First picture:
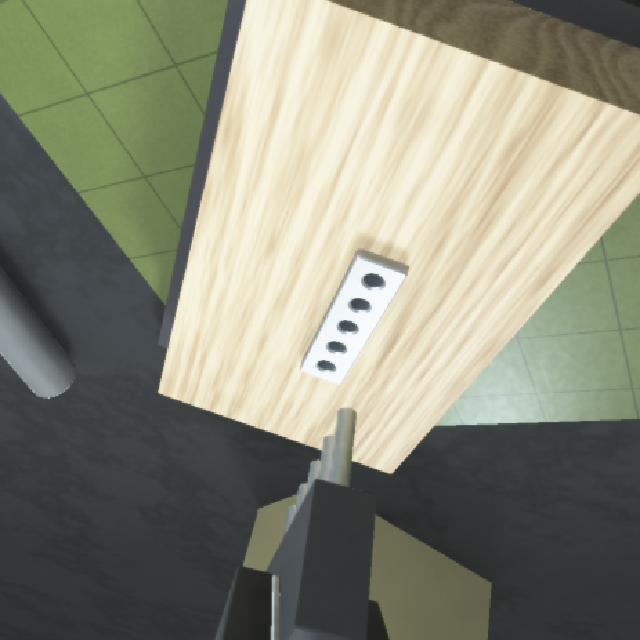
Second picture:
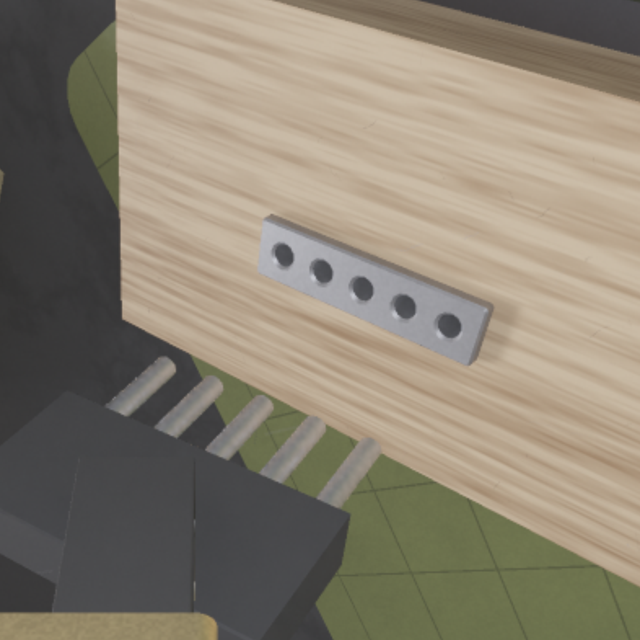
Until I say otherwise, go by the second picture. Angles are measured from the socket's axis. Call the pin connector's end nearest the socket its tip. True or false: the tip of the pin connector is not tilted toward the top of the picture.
False

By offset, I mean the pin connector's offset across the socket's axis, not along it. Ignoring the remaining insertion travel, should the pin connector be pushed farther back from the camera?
Yes.

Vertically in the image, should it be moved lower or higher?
Higher

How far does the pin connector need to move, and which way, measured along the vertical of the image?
5.2 mm toward the top

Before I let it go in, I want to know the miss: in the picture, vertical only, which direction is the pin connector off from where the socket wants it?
Down
